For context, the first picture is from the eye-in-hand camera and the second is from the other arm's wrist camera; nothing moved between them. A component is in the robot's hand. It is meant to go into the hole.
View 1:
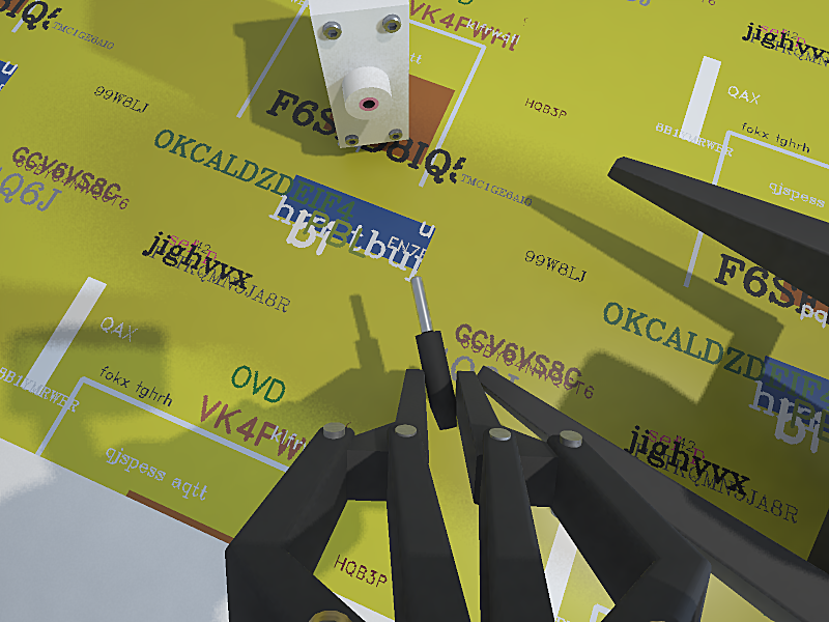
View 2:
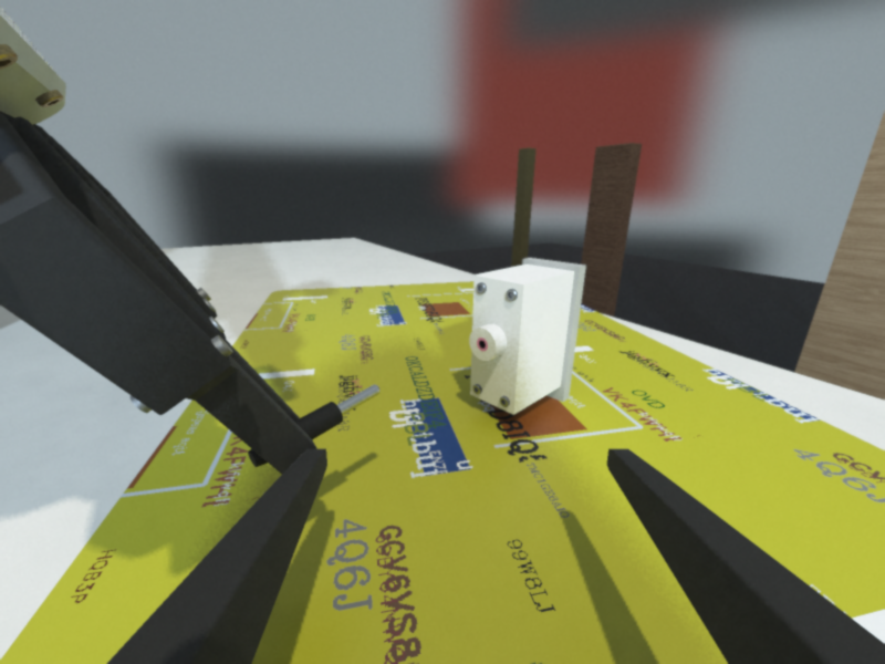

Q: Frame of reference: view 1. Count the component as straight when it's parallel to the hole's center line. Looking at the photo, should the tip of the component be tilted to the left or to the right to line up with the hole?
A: To the right.
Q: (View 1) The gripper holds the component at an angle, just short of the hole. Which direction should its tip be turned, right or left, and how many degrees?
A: Right, 2.7 degrees
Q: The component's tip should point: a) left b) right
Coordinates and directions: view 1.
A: b
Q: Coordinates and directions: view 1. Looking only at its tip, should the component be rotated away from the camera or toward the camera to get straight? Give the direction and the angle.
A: Away from the camera, 6.7°
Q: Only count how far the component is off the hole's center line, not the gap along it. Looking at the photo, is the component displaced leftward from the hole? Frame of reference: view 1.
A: No
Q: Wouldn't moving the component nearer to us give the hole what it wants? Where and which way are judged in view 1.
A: No
